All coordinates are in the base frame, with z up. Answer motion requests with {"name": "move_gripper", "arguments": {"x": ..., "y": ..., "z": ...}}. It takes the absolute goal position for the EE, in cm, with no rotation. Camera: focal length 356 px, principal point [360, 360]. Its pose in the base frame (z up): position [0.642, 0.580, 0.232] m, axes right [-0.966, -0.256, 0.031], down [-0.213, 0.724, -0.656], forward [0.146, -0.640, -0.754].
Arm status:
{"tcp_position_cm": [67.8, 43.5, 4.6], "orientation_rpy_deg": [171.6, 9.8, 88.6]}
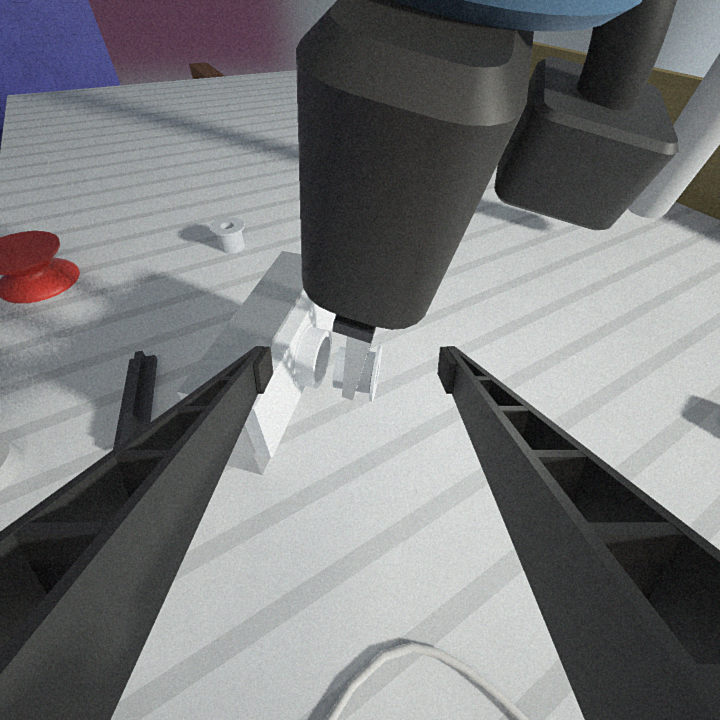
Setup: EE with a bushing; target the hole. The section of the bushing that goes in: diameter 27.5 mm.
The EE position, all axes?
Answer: [67.8, 43.5, 4.6]
